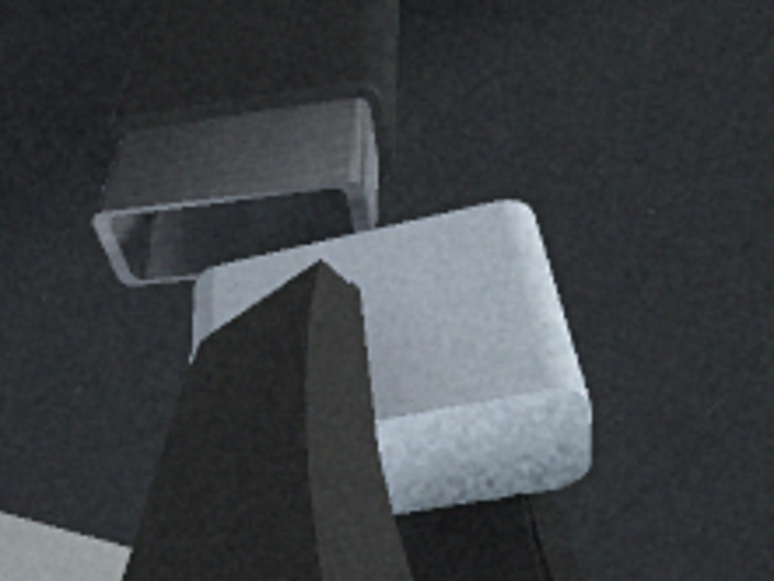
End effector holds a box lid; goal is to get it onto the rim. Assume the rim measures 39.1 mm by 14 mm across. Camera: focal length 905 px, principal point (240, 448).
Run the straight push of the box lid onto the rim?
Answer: Not yet. Tilt the box lid's rear end 7° to the left, pivoting on its leading end. Roll it 3° clockwise, as seen from its rear end. Move the box lid 18.9 mm to the left and 3.6 mm away from the viewer. Then guide it straight on.
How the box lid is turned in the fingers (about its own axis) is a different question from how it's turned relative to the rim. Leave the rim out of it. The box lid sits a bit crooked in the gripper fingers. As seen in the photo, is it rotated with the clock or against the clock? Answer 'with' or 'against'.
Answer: with
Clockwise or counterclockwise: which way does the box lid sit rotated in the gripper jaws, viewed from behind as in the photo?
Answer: Clockwise
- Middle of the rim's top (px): (232, 237)
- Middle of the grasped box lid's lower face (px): (365, 286)
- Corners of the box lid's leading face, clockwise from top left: (185, 271), (533, 191), (539, 300), (228, 363)
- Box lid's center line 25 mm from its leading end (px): (383, 437)
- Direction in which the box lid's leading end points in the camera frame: [0.00, -0.80, 0.59]
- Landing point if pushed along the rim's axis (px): (368, 233)
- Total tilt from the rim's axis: 7°
